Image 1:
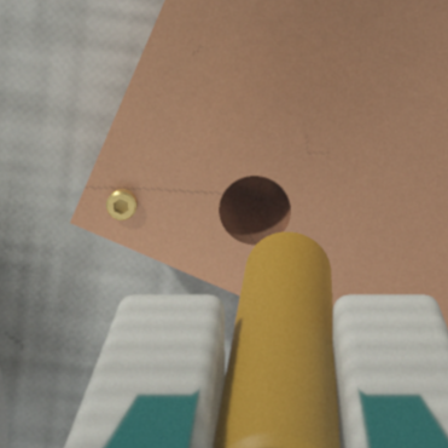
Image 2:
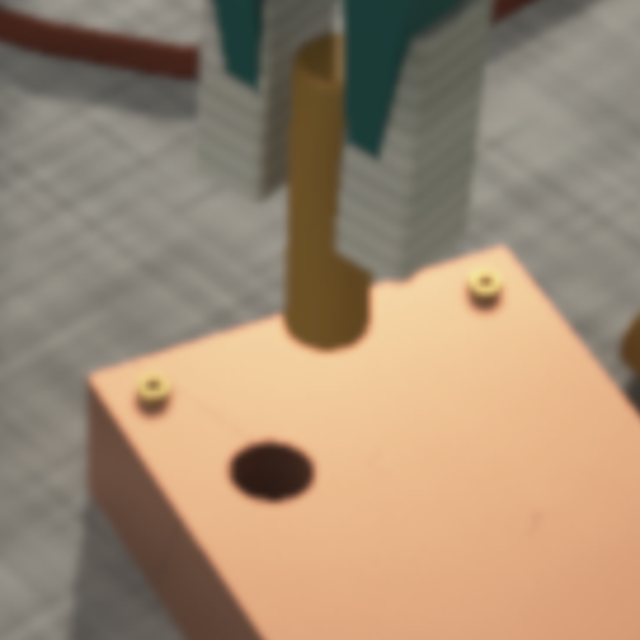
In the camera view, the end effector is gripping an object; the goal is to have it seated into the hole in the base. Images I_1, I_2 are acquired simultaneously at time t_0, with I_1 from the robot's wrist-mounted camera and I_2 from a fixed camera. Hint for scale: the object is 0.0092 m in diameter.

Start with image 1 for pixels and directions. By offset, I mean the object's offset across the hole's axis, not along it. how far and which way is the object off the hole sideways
4.5 mm right

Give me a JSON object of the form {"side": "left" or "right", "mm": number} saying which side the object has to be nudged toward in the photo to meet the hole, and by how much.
{"side": "left", "mm": 4.5}

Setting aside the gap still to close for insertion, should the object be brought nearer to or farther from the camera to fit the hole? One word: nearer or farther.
farther
